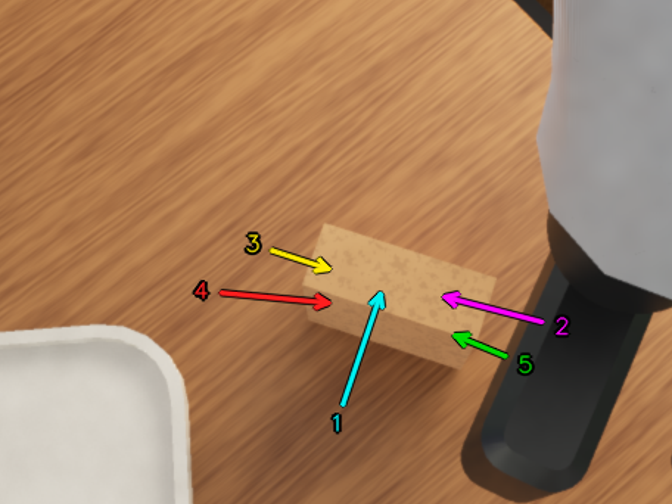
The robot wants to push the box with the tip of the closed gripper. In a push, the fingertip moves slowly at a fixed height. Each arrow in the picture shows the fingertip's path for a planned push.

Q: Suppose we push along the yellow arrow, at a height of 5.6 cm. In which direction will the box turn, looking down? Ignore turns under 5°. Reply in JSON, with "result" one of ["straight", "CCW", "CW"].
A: {"result": "straight"}
